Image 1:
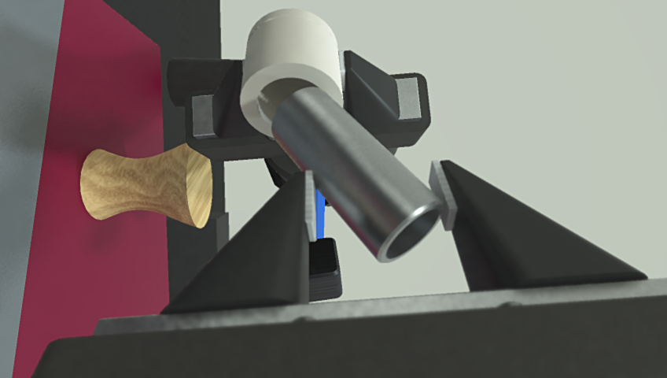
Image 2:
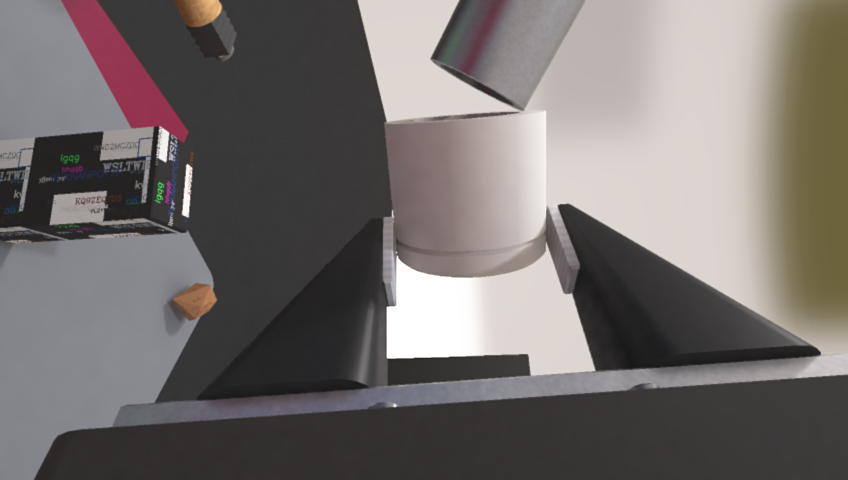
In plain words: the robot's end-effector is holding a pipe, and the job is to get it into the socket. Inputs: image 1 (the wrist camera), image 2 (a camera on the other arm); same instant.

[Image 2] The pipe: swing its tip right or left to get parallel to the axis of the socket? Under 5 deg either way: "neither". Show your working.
Tip at [477, 85]
10 mm back along its center line: [501, 39]
If it were straight, that would be at [475, 33]
The difference has a component of 26.6 px right
At about 5.04 px/mm, that's 26.6 / 5.04 = 5.3 mm
Its tail end leans asin(5.3 / 10) = 32° that way, so its tip points left
So: right
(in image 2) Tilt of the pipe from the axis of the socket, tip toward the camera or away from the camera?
toward
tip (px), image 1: [301, 118]
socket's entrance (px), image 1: [292, 106]
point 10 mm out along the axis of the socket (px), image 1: [292, 128]
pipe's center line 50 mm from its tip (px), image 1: [407, 228]
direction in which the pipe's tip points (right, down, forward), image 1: [-0.57, -0.66, 0.49]
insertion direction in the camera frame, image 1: [-0.05, -0.82, 0.57]
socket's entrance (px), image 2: [463, 116]
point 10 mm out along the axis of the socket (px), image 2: [461, 65]
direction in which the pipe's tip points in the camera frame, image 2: [-0.46, 0.85, 0.26]
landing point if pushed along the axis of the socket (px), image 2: [478, 115]
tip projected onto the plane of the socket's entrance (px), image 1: [301, 105]
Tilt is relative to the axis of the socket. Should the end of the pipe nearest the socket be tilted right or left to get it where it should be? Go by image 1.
right
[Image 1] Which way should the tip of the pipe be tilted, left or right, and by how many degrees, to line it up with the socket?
Right, 32 degrees
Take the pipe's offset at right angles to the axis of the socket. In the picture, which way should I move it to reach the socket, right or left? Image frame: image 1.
left
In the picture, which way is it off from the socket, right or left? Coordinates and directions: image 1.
right
